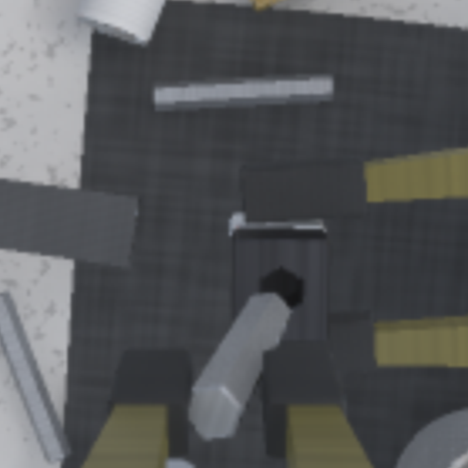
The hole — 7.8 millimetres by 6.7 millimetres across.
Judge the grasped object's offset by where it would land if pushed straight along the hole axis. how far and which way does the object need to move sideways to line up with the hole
2 mm right
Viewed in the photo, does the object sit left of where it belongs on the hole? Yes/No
Yes
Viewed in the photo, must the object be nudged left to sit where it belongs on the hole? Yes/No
No
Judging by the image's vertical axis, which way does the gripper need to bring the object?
Up
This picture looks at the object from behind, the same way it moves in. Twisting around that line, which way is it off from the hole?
Clockwise.
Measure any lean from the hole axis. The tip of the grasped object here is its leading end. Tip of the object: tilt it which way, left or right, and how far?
9.9° to the left
